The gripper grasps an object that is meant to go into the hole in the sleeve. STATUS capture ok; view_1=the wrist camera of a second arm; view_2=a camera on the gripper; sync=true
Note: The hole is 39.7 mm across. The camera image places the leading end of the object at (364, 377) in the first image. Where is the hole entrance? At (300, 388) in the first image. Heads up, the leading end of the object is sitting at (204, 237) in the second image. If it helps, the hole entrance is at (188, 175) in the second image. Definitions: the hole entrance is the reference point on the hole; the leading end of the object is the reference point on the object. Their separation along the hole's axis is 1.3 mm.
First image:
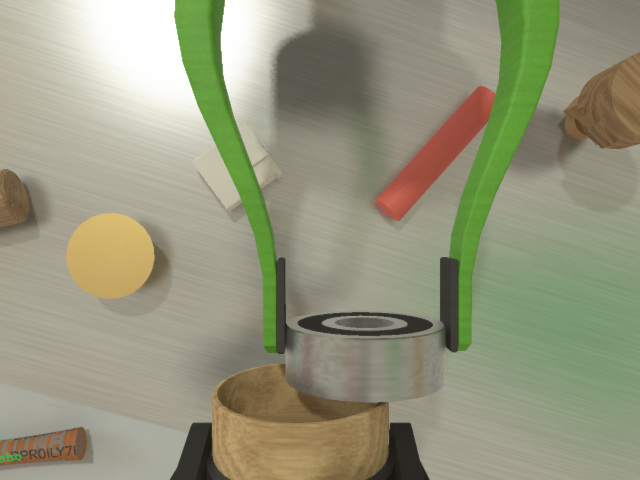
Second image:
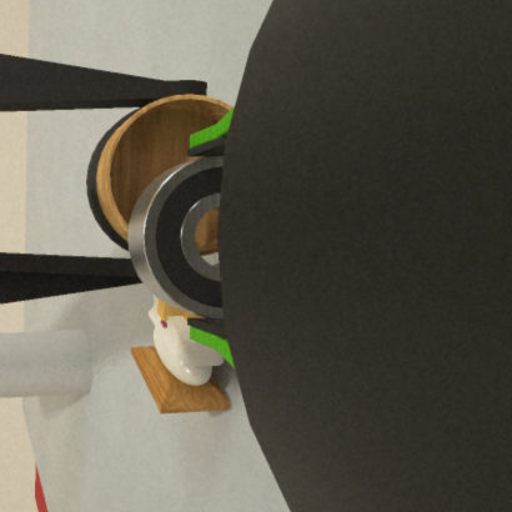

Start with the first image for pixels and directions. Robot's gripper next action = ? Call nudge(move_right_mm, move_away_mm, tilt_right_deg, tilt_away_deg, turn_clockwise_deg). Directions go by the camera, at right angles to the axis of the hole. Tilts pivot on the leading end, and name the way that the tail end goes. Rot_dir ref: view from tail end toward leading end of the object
nudge(-15.5, -4.7, 0, -3, 0)
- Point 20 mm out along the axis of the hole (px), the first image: (300, 306)
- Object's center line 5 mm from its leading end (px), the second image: (212, 237)
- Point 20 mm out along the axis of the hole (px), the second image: (213, 167)
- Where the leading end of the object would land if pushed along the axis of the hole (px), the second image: (202, 237)
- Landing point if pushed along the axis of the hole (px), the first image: (364, 382)

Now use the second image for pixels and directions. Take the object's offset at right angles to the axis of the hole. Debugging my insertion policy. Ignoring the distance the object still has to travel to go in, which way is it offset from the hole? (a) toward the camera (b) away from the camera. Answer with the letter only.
b

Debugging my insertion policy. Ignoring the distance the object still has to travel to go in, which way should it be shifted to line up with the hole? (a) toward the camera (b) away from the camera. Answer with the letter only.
a

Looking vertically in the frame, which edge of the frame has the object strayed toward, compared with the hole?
The bottom edge
